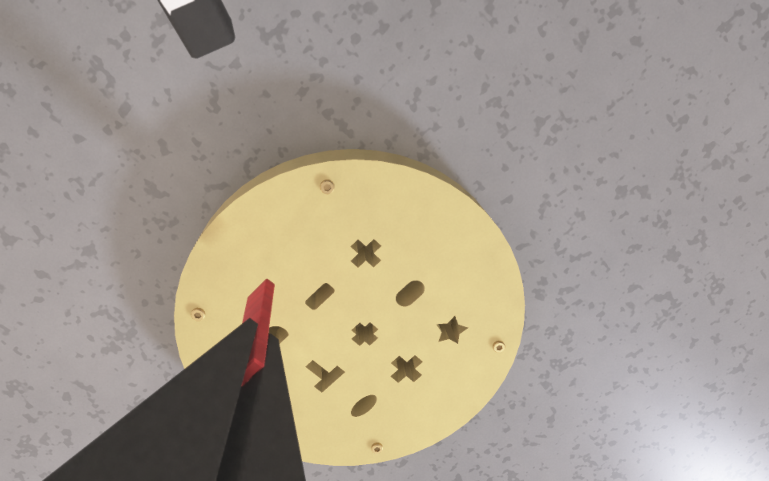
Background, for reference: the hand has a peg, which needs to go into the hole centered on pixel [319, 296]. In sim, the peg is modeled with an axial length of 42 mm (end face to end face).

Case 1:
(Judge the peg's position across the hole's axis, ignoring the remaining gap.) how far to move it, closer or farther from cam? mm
farther, 5 mm
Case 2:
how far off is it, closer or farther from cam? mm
closer, 5 mm
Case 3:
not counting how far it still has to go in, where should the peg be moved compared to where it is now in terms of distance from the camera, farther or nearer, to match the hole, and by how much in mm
farther, 5 mm
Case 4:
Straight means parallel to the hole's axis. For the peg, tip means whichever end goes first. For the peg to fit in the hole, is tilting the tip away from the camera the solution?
Yes
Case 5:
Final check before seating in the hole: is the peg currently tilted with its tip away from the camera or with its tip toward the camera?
It is tilted with its tip 1.9° toward the camera.
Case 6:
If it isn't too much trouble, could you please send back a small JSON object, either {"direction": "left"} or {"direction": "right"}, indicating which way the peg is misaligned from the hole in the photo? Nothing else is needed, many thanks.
{"direction": "left"}
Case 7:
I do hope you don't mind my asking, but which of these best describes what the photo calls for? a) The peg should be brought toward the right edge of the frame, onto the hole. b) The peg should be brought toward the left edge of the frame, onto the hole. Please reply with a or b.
a
